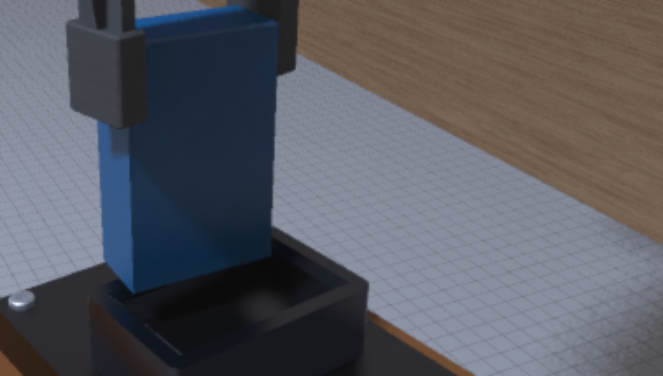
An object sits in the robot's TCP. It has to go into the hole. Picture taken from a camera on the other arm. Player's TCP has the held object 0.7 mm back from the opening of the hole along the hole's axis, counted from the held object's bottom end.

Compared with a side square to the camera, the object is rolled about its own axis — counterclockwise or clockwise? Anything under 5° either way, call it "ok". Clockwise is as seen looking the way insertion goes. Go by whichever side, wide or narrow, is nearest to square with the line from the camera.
Counterclockwise
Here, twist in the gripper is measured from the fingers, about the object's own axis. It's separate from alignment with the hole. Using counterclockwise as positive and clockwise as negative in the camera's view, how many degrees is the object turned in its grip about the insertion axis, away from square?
-16°
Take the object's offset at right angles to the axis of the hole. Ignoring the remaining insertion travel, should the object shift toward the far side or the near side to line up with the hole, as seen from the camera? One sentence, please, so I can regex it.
It should shift toward the near side.
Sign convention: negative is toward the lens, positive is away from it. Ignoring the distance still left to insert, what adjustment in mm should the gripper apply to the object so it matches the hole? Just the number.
-9.8
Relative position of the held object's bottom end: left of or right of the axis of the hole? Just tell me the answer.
Left
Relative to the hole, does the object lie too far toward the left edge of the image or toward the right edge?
It lies too far toward the left edge.
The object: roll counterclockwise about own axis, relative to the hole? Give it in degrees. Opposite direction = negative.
-8
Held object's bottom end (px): [187, 260]
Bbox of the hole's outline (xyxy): [120, 240, 335, 346]
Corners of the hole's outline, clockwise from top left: [120, 294], [267, 240], [335, 281], [182, 346]
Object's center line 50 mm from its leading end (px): [186, 29]
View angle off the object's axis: 60°
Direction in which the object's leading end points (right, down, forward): [0.00, 0.92, 0.40]
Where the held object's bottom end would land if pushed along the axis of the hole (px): [187, 262]
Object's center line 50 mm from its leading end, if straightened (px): [186, 29]
